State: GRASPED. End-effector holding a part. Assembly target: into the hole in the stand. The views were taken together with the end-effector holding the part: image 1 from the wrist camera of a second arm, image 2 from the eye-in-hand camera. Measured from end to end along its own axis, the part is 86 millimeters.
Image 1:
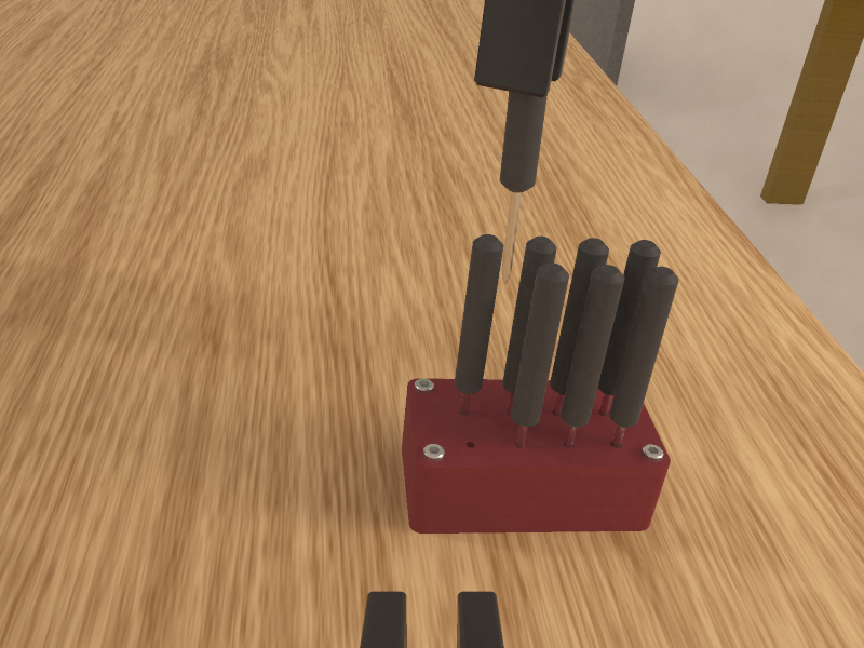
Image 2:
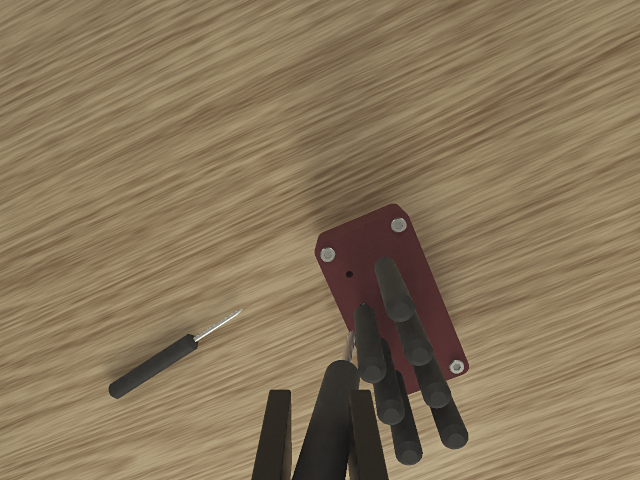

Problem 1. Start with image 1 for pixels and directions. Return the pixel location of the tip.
(504, 284)
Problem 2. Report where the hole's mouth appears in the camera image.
(470, 443)
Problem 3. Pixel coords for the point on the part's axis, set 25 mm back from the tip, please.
(514, 206)
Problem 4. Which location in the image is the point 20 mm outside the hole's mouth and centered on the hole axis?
(478, 393)
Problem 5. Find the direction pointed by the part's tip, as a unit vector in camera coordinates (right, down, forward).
[-0.04, 0.78, 0.63]
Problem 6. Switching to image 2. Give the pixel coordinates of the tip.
(352, 331)
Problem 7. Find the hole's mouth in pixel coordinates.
(349, 274)
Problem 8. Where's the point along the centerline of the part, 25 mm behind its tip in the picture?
(345, 364)
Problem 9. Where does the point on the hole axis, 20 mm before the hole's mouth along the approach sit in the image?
(350, 287)
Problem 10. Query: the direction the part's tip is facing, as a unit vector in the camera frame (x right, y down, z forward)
[0.15, -0.17, 0.97]
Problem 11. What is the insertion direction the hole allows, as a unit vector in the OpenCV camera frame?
[0.04, -0.19, 0.98]
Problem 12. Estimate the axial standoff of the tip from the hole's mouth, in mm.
59
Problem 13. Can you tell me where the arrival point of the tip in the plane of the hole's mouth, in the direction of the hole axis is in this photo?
(349, 280)
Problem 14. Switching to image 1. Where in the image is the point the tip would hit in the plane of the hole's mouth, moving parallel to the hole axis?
(479, 446)
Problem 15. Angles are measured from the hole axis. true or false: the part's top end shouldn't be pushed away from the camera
false
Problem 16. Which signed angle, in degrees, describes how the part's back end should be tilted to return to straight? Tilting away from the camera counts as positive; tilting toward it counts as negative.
+6°
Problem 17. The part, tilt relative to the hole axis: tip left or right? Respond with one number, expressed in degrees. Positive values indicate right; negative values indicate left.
2
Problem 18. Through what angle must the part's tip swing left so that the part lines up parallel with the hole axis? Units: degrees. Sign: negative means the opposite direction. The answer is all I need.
2
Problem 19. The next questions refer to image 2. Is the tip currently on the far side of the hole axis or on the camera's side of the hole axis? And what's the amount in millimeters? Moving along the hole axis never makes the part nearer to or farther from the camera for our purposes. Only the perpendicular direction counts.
3 mm to the far side
